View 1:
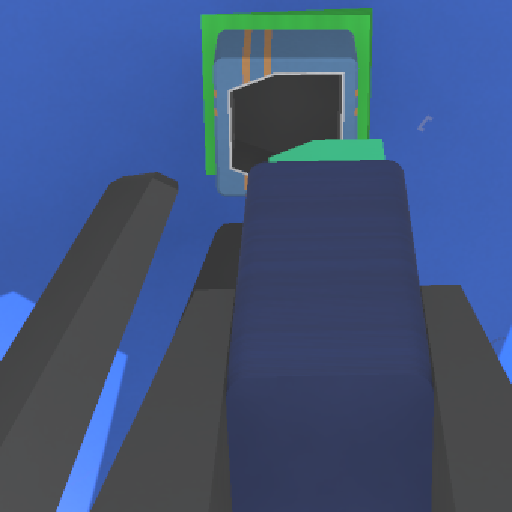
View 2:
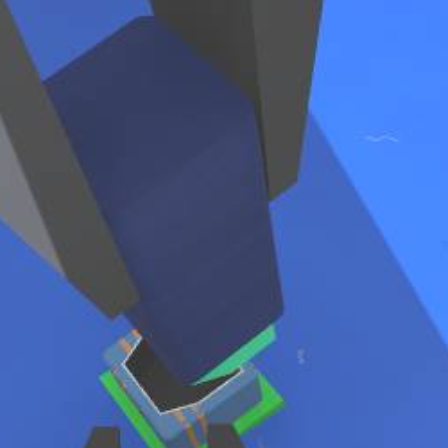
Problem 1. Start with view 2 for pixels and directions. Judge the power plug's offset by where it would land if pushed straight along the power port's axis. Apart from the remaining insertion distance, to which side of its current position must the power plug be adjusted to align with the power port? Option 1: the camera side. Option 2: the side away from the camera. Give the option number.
2

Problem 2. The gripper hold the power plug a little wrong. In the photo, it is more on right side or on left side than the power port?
Right side

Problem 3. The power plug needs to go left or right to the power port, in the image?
Left

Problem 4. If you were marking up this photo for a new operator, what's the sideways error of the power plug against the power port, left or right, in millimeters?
Right, 5.9 mm
